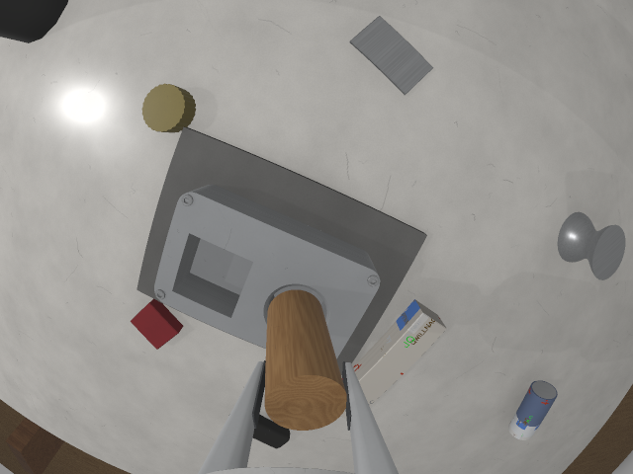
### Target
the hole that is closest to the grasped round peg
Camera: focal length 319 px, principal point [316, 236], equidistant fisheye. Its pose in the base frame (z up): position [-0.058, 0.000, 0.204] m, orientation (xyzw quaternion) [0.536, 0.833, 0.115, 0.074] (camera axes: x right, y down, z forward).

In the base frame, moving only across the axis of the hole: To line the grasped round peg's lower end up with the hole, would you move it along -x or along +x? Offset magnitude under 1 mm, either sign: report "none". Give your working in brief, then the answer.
Move right ≈ 0.8 mm, along [-0.29, 0.96, 0.00]
Move to the far side ≈ 5.2 mm, along [0.96, 0.29, 0.00]
x: 0.8 × -0.29 + 5.2 × 0.96 = 4.8 mm
Answer: +x

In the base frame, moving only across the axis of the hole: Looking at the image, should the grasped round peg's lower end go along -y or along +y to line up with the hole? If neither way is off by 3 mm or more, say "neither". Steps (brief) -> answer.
Move right ≈ 0.8 mm, along [-0.29, 0.96, 0.00]
Move to the far side ≈ 5.2 mm, along [0.96, 0.29, 0.00]
y: 0.8 × 0.96 + 5.2 × 0.29 = 2.3 mm
Answer: neither

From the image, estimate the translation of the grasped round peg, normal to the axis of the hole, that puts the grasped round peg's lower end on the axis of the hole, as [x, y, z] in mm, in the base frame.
[4.8, 2.3, 0.0]

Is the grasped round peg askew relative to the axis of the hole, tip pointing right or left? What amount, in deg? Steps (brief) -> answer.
Tip at [295, 314]
50 mm back along its center line: [302, 374]
If it were straight, that would be at [288, 373]
The difference has a component of 14.3 px right
At about 2.47 px/mm, that's 14.3 / 2.47 = 5.8 mm
Its tail end leans asin(5.8 / 50) = 7° that way, so its tip points left
Answer: Left, 7 deg

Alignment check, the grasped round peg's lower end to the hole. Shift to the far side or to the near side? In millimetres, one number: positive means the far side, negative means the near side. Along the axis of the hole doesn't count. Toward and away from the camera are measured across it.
5.2

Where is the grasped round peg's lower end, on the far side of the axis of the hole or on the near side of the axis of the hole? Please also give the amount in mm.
Near side, 5.2 mm

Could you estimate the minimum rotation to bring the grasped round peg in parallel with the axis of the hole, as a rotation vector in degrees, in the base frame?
[6, 3, 0]

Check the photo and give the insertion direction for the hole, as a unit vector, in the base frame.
[0.00, 0.00, -1.00]

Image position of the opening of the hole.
[296, 314]

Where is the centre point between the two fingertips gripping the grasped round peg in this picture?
[304, 368]

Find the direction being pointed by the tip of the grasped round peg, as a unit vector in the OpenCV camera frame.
[-0.12, -0.27, 0.95]

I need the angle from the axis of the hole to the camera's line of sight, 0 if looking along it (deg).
30 deg

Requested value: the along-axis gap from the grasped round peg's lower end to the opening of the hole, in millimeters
9.5 mm

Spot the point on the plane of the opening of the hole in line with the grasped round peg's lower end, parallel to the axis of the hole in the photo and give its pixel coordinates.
[296, 306]

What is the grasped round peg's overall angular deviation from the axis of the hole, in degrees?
7 deg
